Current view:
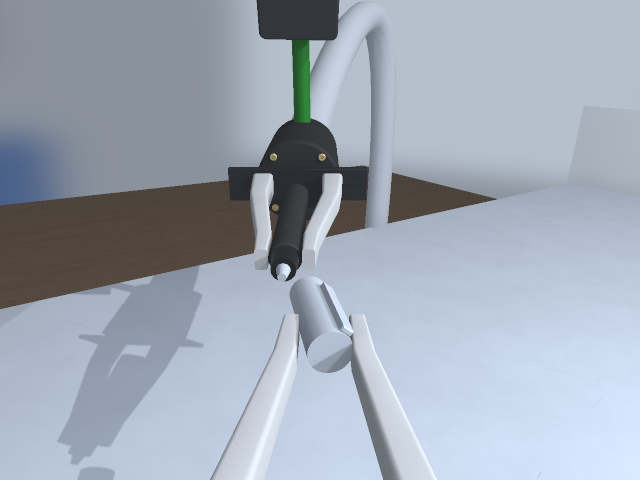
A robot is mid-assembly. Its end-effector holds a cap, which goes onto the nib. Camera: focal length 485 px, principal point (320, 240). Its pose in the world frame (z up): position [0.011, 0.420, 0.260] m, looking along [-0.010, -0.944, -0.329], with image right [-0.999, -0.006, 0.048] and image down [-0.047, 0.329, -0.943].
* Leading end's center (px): (308, 293)
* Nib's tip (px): (281, 277)
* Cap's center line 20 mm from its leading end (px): (316, 314)
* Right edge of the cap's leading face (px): (326, 293)
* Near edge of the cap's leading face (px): (310, 275)
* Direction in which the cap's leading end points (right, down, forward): [-0.19, -0.34, 0.92]
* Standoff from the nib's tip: 3.1 mm
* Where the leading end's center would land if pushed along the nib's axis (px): (308, 289)
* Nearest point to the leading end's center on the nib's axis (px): (281, 281)
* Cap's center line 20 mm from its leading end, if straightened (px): (306, 317)
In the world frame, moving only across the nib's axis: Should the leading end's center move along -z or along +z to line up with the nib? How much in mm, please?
5.5 mm +z
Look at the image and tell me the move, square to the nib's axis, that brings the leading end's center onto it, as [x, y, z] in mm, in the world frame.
[12.1, 0.4, 5.5]
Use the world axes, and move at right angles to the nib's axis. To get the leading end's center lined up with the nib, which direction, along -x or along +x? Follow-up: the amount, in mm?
12.1 mm +x
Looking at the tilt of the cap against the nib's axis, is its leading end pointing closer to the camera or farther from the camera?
Farther
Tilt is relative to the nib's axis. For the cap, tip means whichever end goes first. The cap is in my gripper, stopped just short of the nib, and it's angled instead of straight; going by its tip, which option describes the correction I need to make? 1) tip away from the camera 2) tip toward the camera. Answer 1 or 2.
2
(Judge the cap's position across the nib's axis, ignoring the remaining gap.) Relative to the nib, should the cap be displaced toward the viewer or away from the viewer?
Toward the viewer
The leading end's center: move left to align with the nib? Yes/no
Yes
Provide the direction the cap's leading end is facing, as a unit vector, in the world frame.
[0.20, -0.98, 0.01]
